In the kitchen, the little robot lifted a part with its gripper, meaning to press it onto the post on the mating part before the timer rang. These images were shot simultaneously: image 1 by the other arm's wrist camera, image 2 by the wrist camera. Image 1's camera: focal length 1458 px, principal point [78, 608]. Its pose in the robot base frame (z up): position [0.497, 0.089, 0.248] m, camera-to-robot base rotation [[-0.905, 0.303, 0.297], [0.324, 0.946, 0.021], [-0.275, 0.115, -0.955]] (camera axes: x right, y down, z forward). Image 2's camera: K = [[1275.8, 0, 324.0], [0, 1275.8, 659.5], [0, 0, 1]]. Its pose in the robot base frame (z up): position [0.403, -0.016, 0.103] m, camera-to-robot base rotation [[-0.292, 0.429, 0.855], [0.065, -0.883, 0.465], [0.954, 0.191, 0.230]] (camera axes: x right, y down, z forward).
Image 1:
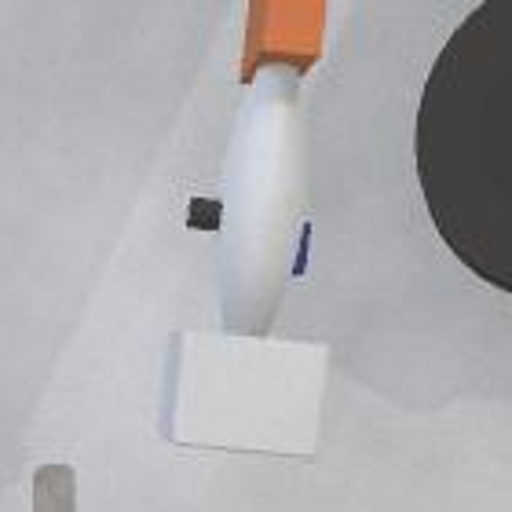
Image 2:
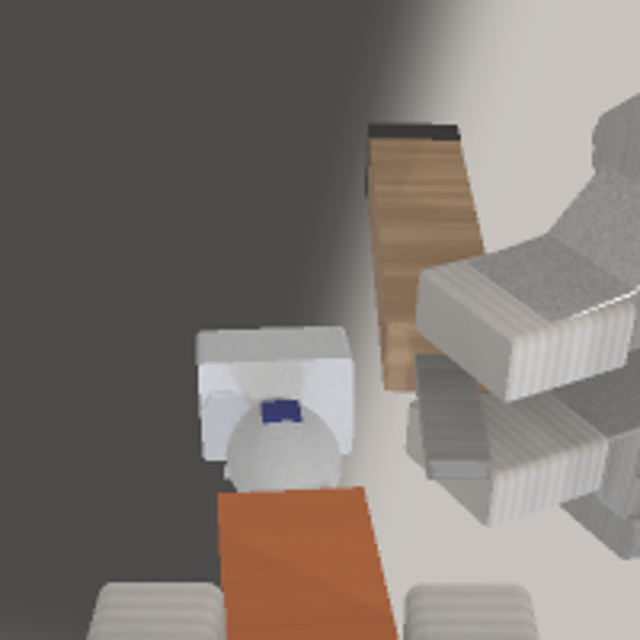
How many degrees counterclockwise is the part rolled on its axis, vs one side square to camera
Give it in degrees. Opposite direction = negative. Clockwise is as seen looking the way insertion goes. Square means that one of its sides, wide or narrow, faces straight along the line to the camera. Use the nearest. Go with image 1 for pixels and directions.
+7.1
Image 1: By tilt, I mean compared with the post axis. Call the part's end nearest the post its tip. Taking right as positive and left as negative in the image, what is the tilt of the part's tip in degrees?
-6.1°
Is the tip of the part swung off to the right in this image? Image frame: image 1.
No.
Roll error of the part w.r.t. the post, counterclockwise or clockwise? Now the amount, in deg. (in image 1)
Counterclockwise, 1.0 degrees
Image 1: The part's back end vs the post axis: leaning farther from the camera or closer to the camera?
Closer
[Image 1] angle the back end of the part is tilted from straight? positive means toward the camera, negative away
+4.1°
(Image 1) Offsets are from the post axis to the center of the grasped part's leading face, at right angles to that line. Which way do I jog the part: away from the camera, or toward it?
toward
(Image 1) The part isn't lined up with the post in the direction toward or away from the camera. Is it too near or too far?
Too far
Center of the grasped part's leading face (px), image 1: [232, 445]
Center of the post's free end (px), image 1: [55, 465]
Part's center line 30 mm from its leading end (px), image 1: [276, 78]
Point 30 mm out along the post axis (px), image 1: [54, 16]
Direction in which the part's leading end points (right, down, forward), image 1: [-0.10, 0.98, 0.17]
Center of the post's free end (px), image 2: [459, 473]
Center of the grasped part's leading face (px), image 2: [272, 375]
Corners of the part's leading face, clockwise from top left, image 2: [196, 330], [345, 324], [344, 418], [202, 424]
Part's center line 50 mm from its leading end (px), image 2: [306, 625]
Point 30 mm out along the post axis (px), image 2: [484, 632]
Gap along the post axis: 2 mm
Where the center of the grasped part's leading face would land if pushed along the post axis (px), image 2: [272, 368]
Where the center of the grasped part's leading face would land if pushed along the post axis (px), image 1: [231, 465]
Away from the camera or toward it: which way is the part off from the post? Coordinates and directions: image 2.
toward
